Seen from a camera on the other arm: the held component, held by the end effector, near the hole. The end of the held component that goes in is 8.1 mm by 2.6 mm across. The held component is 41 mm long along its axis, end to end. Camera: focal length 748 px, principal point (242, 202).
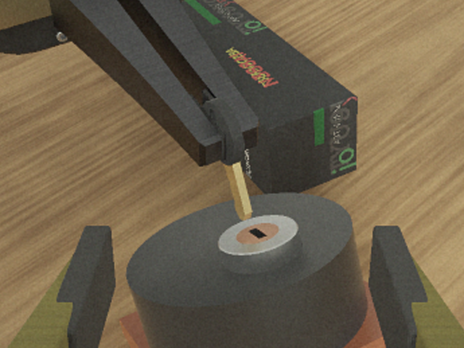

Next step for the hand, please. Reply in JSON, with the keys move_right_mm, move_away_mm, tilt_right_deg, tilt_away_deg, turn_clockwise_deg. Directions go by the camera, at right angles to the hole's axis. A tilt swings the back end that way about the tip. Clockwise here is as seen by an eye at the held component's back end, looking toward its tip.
{"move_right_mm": 2.6, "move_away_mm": -6.2, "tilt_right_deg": 0, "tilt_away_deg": 0, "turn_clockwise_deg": 2}
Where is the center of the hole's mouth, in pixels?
(257, 233)
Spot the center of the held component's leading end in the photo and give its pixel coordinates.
(245, 218)
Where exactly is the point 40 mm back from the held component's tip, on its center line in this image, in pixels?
(215, 101)
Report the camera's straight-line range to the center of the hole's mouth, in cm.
23.9 cm
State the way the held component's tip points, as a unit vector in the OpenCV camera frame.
[0.23, 0.90, 0.37]
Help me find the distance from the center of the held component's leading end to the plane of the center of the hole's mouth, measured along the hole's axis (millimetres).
3 mm
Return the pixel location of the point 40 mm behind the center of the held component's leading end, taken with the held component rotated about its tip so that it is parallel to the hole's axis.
(215, 101)
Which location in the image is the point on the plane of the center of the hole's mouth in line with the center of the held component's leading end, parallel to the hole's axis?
(247, 227)
